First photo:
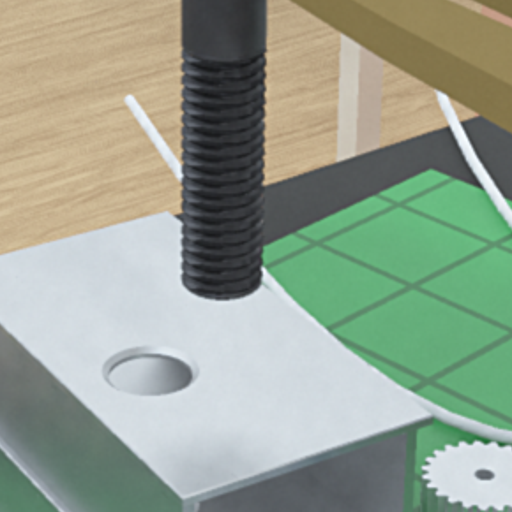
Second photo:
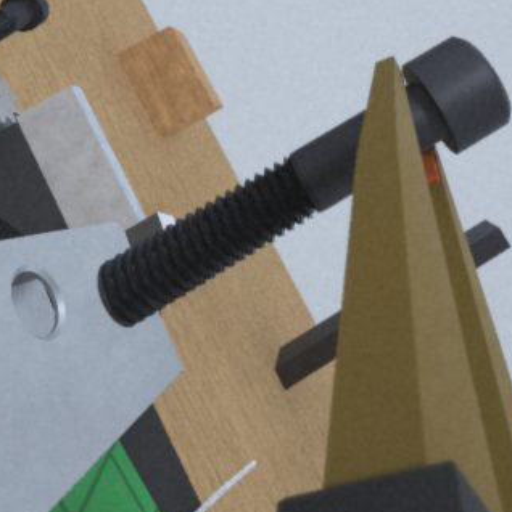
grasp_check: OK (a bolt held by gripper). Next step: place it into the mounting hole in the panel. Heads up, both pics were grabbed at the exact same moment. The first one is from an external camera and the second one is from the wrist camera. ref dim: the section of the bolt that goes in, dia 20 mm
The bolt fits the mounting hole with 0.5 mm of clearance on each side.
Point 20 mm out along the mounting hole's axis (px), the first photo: (149, 299)
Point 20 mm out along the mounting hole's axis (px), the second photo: (98, 266)
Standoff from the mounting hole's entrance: 29 mm
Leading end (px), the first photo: (221, 282)
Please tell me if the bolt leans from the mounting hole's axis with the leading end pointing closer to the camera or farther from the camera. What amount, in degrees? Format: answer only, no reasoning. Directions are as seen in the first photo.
0.0 degrees
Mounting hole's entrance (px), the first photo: (150, 370)
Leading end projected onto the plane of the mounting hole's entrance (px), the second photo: (22, 351)
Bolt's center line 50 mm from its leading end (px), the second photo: (272, 202)
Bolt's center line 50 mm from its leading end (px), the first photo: (223, 89)
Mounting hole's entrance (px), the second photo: (39, 300)
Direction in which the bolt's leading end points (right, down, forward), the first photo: [0.01, 0.89, 0.45]
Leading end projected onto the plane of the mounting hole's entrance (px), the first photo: (221, 385)
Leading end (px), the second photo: (117, 295)
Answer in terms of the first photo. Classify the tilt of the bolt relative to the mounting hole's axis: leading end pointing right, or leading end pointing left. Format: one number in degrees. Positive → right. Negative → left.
0.0
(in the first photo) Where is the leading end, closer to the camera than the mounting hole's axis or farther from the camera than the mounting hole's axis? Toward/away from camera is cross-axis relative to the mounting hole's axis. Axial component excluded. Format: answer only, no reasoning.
Closer
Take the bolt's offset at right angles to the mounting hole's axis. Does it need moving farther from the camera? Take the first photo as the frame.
Yes.
